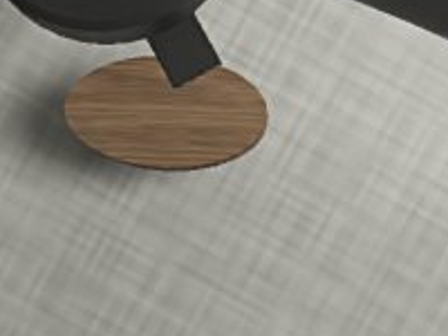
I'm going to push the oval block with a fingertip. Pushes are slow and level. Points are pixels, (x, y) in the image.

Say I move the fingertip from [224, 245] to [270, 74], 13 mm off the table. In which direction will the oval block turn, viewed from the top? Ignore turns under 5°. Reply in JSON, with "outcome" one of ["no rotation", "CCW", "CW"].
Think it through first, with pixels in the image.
In the image, it goes mostly up.
The center of mass is at [168, 114].
The push's line passes right of the center of mass.
Pushing up, right of the center of mass, turns it counterclockwise.
Answer: {"outcome": "CCW"}
